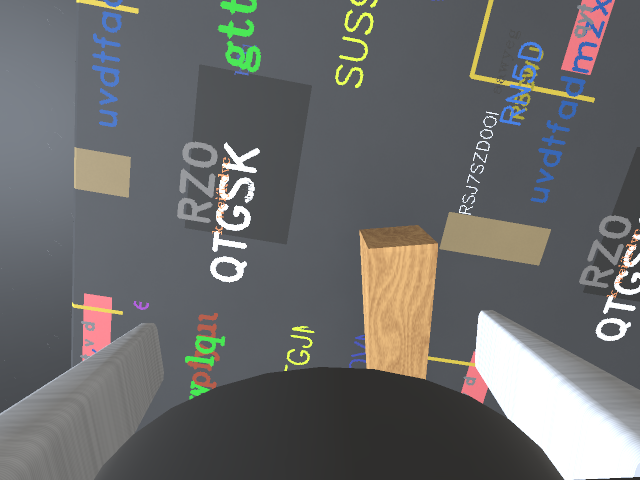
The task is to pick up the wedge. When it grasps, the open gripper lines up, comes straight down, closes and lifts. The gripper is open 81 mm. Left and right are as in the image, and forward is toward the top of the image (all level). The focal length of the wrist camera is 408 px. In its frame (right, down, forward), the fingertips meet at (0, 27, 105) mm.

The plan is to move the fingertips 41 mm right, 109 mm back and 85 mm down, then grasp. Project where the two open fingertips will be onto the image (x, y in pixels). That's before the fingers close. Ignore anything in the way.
(318, 448) and (470, 442)

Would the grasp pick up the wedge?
No.

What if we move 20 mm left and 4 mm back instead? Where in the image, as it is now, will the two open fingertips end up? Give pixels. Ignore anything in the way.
(84, 364) and (399, 352)

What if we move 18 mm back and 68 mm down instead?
(221, 304) and (410, 297)
